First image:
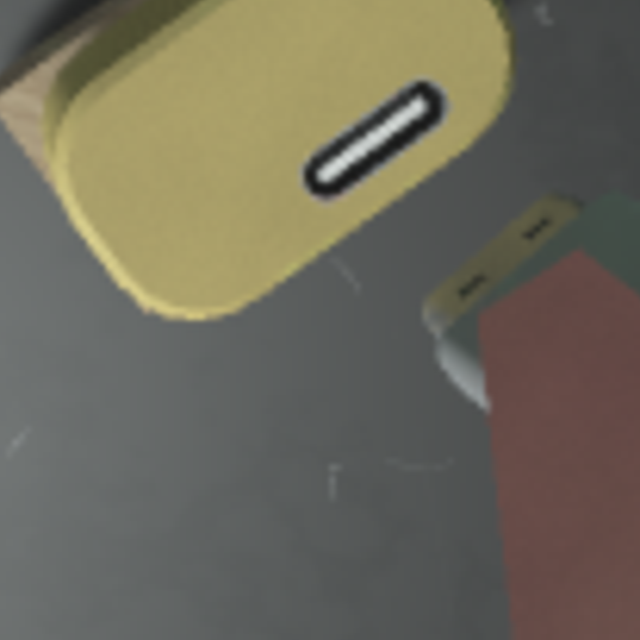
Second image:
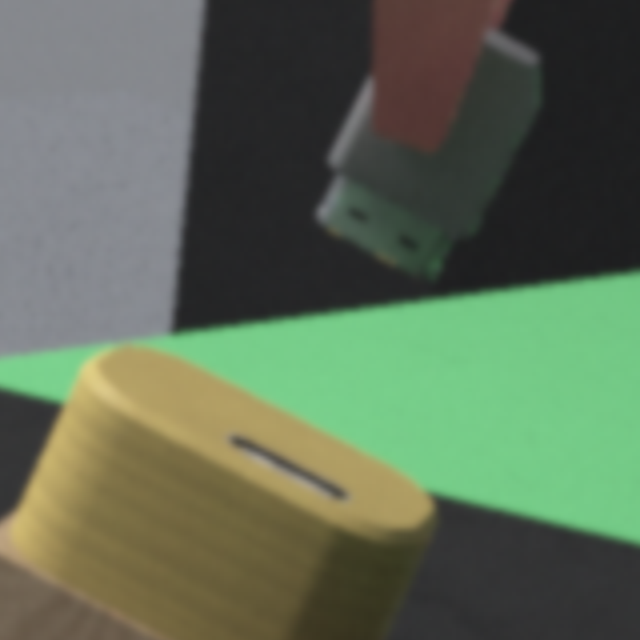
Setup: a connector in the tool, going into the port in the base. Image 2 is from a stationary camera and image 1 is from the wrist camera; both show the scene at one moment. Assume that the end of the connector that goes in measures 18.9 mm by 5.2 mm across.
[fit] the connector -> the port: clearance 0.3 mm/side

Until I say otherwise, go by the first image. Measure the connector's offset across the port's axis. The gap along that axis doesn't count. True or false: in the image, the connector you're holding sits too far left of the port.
False

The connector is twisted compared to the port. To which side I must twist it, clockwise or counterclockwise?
Clockwise

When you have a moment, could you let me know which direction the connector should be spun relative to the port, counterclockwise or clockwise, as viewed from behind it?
Clockwise

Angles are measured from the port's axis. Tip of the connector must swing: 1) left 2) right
2

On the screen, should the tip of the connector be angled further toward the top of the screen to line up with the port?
No

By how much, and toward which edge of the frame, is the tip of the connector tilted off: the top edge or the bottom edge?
4° toward the top edge

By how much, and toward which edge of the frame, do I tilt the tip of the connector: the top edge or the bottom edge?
4° toward the bottom edge

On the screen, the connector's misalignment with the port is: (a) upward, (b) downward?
(b) downward
